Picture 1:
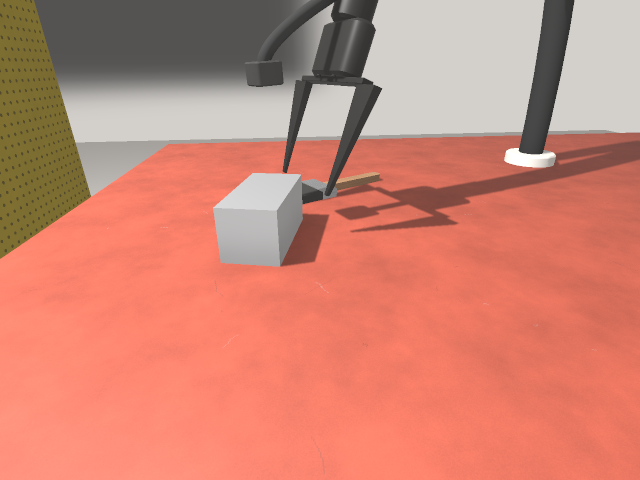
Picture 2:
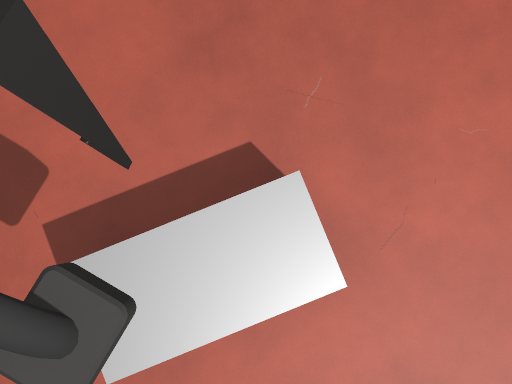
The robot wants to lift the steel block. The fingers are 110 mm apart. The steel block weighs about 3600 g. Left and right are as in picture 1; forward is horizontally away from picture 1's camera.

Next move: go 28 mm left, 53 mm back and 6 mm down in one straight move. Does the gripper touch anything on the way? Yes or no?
Yes
